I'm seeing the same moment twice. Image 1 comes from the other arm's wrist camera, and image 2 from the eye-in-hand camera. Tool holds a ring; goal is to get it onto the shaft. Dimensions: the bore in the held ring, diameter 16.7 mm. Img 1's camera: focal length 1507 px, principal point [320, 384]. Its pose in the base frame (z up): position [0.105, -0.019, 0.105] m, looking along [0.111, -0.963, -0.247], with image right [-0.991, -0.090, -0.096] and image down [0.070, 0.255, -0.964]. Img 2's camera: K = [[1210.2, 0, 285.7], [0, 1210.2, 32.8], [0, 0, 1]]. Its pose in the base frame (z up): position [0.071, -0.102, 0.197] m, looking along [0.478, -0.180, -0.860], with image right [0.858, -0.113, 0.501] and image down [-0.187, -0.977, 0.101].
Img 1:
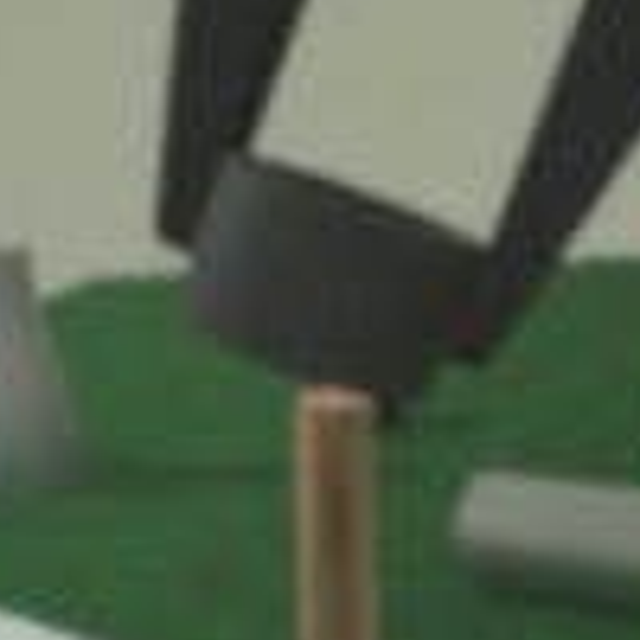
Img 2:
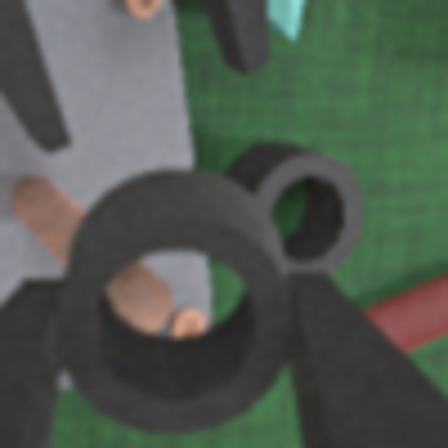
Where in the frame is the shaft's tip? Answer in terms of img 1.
[335, 398]
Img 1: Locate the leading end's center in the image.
[302, 349]
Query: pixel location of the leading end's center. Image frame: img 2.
[175, 268]
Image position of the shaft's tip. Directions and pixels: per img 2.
[144, 305]
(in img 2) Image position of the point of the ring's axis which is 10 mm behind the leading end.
[175, 307]
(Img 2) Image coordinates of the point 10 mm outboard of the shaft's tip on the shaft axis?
[173, 333]
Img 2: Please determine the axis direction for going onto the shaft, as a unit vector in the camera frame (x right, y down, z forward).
[-0.43, -0.11, 0.89]
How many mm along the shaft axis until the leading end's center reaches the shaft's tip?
6 mm
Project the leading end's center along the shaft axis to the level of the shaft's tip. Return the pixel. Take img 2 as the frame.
[157, 253]
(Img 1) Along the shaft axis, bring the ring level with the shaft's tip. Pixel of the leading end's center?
[303, 414]
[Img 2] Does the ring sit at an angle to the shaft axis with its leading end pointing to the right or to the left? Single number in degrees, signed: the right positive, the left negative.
20
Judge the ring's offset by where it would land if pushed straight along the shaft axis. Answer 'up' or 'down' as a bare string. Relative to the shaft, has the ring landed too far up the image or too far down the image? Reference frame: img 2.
up
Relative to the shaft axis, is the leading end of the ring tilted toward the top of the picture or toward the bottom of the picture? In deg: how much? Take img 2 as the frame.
Up, 6°
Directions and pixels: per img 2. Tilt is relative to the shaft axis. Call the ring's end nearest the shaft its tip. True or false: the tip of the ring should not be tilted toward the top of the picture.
True
